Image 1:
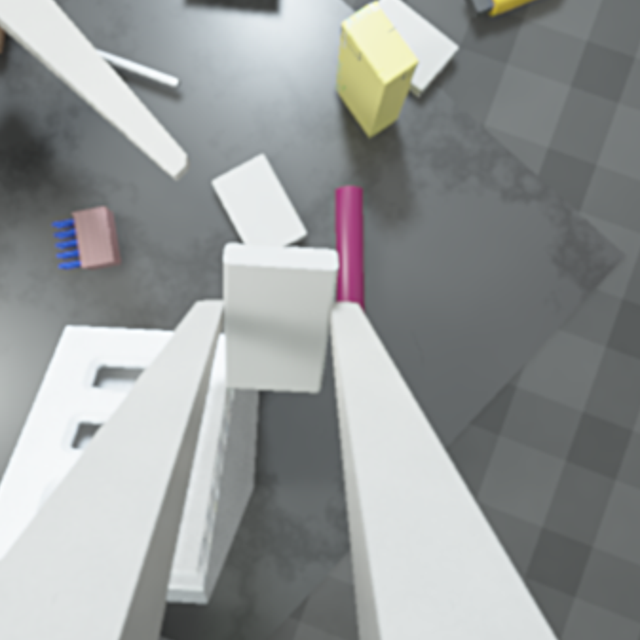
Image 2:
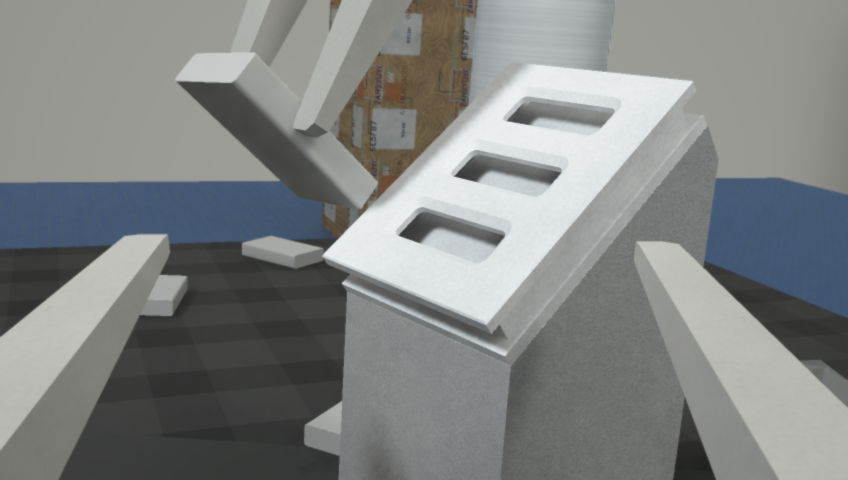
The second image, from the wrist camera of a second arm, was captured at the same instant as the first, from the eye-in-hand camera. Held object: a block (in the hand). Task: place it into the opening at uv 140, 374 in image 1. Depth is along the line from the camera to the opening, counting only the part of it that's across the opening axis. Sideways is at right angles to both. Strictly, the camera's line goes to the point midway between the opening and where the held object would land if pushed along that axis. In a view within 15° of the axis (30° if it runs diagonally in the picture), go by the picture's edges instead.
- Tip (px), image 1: (272, 379)
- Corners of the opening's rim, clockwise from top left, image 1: (96, 359), (190, 364), (185, 390), (87, 385)
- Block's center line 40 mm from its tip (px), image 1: (280, 267)
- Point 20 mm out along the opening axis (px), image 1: (126, 331)
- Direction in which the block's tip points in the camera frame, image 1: [-0.07, 0.78, 0.62]
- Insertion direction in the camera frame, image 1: [-0.01, 0.67, 0.74]
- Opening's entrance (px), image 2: (444, 228)
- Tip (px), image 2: (336, 189)
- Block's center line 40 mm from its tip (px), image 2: (223, 77)
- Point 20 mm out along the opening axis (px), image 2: (403, 158)
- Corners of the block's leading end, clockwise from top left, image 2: (314, 171), (380, 181), (360, 210), (295, 197)
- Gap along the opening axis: 1.6 mm
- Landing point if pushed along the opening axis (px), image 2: (339, 194)
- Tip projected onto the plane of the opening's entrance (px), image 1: (272, 382)

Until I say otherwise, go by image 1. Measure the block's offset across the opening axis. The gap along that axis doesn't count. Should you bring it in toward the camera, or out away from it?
Out away from it

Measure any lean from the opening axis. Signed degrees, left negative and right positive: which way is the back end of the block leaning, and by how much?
+6°

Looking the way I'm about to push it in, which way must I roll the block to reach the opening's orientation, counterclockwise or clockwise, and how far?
Clockwise, 3°.

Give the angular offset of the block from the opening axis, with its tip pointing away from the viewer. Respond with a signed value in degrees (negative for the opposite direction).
-8

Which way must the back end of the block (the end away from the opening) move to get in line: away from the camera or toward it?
Toward it

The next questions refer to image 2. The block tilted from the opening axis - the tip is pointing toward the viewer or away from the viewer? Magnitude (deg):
Away, 1 deg

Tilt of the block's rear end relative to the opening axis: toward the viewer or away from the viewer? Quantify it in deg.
Toward, 1 deg
